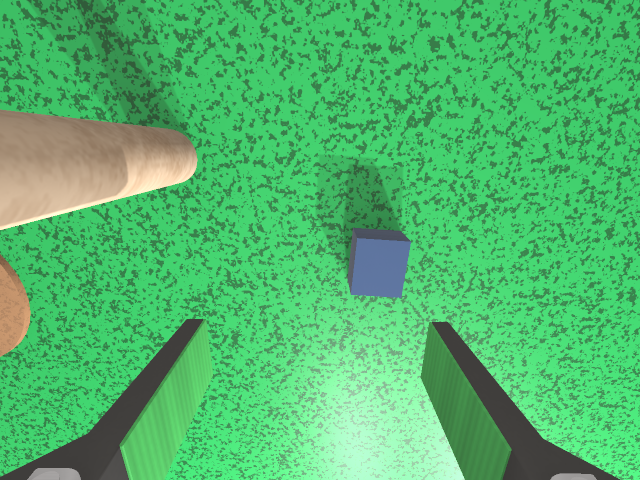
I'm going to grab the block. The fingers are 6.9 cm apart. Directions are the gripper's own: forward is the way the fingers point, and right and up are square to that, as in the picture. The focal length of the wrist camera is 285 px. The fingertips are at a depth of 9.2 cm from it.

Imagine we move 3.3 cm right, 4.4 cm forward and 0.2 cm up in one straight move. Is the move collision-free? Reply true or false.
true
